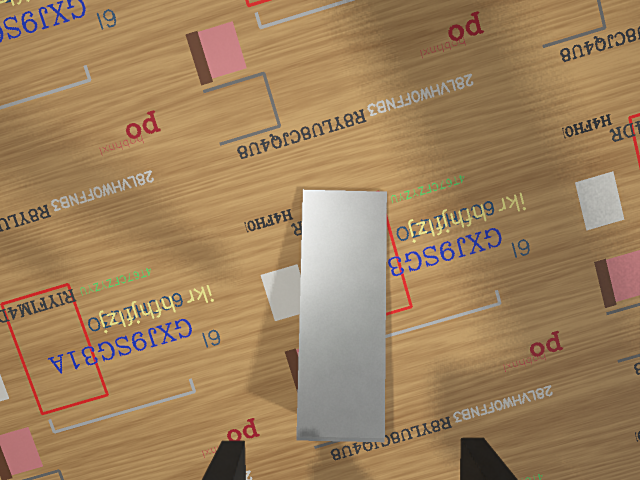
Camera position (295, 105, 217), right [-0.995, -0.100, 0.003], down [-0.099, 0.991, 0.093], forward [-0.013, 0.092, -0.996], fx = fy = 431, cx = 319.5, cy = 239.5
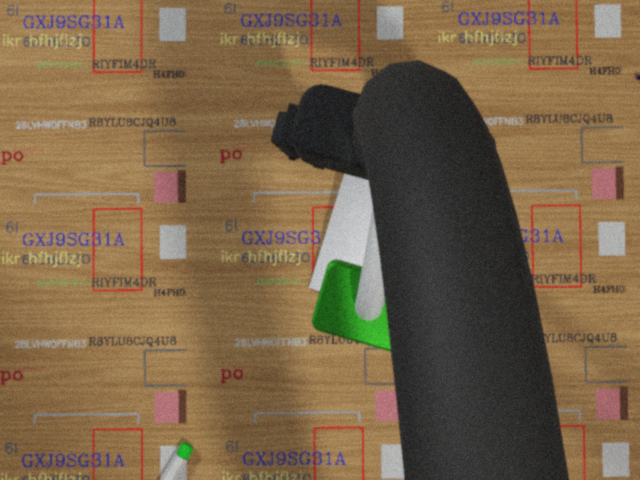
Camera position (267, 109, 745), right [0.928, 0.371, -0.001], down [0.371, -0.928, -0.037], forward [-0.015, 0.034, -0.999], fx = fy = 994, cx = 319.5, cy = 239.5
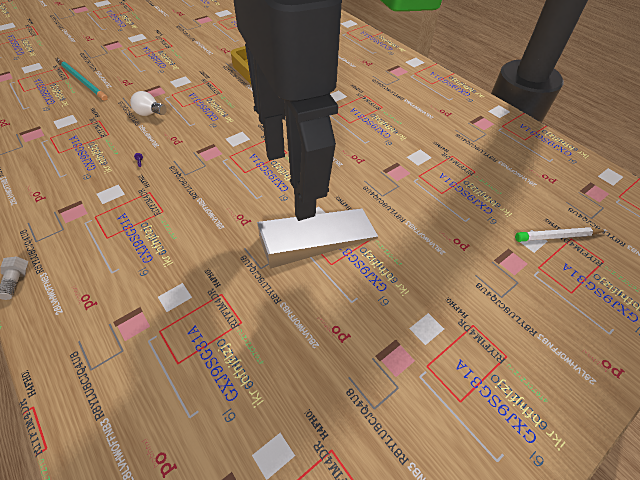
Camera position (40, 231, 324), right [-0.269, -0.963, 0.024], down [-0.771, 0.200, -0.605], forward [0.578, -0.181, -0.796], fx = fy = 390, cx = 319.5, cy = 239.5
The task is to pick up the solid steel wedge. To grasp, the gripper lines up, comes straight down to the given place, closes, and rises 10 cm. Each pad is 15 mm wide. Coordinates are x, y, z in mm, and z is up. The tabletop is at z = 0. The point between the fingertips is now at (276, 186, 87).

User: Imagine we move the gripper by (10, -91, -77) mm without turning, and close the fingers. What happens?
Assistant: The fingers miss it, and close on air.

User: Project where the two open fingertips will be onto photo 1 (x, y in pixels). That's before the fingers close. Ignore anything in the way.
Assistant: (267, 182) and (410, 180)

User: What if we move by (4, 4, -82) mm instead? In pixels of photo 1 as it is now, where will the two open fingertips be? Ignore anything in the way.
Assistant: (263, 371) and (397, 369)
